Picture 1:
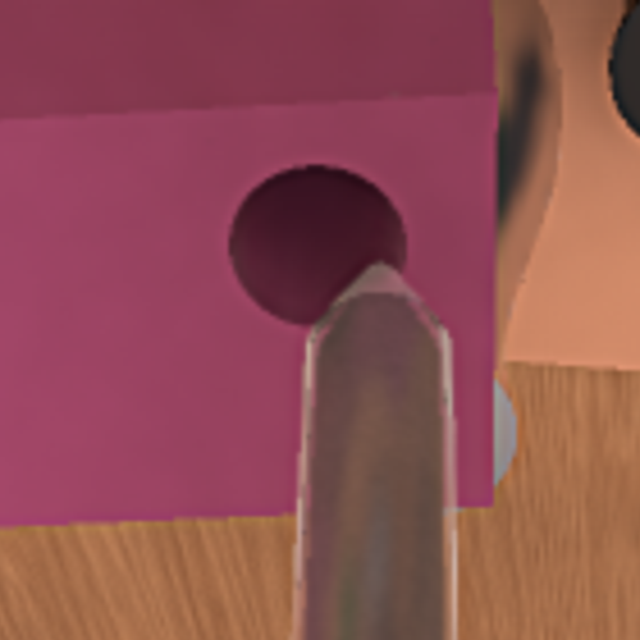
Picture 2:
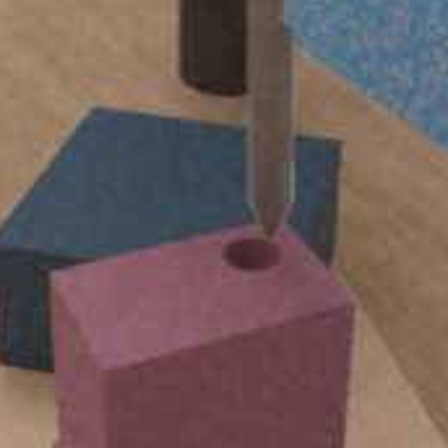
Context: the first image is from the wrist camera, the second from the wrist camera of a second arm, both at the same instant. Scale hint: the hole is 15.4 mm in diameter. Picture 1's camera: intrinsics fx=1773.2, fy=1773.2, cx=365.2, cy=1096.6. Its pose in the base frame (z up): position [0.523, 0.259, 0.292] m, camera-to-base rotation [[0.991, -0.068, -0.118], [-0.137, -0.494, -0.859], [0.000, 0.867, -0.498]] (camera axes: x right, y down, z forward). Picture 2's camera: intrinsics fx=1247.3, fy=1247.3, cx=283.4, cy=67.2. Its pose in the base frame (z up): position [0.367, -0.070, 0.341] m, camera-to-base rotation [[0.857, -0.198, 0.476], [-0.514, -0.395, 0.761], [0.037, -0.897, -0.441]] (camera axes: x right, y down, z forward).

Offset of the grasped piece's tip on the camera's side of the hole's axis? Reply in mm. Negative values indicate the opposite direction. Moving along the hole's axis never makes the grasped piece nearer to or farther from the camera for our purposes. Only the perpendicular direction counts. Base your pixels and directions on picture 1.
0.2

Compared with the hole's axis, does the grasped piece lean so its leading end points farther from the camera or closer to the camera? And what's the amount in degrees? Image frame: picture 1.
farther, 2°

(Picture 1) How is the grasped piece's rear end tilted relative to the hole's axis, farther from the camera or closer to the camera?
closer

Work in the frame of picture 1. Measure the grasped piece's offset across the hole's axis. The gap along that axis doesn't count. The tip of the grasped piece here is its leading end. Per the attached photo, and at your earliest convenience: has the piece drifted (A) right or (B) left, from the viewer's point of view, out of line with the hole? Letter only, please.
A

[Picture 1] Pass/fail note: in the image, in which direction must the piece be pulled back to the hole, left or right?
Left
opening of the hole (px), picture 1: [318, 250]
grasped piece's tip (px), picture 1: [380, 280]
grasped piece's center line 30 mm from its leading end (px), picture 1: [376, 517]
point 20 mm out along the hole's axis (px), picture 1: [314, 406]
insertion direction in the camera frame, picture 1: [0.00, -0.87, 0.50]
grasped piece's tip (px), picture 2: [270, 236]
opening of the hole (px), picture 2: [251, 254]
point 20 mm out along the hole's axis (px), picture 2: [253, 189]
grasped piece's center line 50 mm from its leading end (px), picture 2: [271, 63]
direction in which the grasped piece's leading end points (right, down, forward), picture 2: [-0.01, 0.91, 0.41]
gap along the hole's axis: 4.2 mm
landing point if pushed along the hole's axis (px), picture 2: [270, 249]
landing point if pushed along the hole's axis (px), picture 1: [379, 249]

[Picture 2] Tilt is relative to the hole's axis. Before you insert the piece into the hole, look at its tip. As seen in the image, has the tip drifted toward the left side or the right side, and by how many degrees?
The right side, 2 degrees
